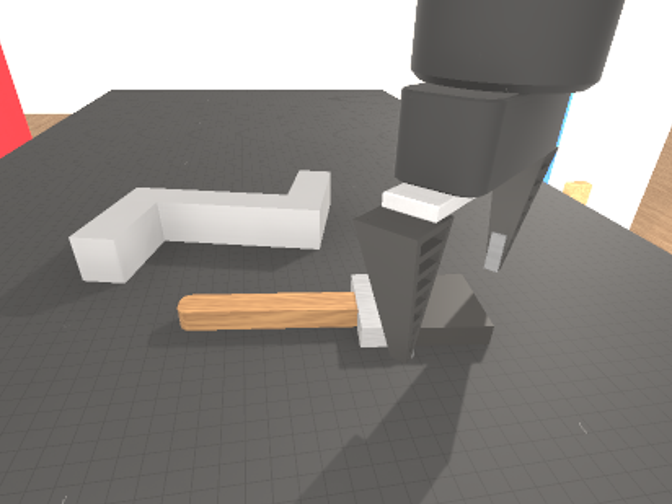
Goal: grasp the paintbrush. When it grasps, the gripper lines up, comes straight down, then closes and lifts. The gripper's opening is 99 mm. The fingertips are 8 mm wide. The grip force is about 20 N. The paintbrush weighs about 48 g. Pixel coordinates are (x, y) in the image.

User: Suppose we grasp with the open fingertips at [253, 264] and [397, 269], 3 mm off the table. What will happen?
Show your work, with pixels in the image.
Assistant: Way in: clear.
Between the pads: nothing. They close 19 mm to the side of it.
Answer: The fingers miss it, and close on air.
